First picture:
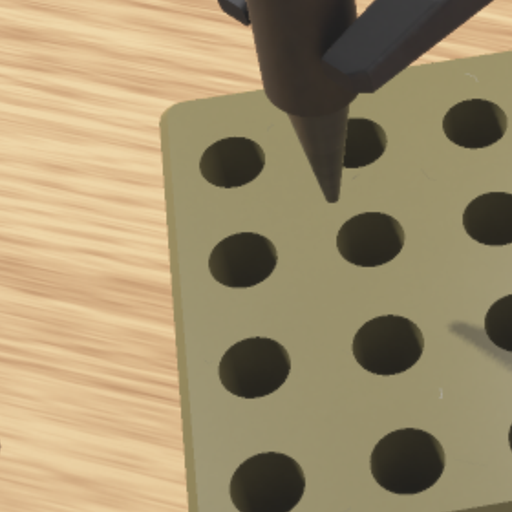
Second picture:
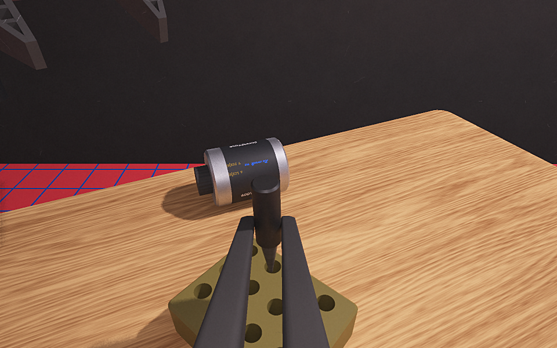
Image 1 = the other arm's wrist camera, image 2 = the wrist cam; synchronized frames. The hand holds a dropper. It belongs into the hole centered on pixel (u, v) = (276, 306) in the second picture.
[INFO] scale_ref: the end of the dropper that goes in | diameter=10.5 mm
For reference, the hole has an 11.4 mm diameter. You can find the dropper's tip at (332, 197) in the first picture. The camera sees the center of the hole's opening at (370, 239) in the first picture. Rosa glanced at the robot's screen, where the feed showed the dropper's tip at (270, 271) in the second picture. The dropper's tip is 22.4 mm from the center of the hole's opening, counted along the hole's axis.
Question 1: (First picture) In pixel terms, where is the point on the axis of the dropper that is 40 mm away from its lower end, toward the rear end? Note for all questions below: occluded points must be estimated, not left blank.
(303, 13)
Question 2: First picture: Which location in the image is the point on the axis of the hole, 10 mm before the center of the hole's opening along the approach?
(364, 202)
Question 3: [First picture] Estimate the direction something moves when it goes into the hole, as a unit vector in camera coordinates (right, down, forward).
[0.04, 0.58, 0.82]
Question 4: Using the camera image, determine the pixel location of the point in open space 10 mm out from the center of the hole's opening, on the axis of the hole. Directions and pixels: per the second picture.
(276, 296)
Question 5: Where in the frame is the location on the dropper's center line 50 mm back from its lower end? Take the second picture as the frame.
(266, 206)
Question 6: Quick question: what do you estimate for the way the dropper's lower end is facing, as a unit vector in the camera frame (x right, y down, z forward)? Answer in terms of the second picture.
[0.03, 0.81, 0.59]
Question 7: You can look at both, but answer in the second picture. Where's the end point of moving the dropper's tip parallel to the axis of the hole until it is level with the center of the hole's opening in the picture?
(271, 294)
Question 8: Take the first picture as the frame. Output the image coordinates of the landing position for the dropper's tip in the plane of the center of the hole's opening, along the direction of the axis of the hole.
(348, 282)
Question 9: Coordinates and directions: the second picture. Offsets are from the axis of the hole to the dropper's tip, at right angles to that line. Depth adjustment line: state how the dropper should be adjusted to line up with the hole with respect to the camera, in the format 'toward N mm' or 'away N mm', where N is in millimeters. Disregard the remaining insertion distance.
toward 9 mm
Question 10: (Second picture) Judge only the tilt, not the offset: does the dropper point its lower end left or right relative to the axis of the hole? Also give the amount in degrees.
right, 2 degrees
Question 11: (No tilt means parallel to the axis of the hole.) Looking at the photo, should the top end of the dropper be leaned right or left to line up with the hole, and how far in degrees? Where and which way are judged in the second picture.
Right, 2°
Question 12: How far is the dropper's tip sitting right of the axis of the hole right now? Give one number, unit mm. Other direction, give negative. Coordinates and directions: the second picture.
-3
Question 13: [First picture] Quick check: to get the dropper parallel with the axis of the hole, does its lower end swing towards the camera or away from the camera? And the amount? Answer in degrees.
towards, 1 degree
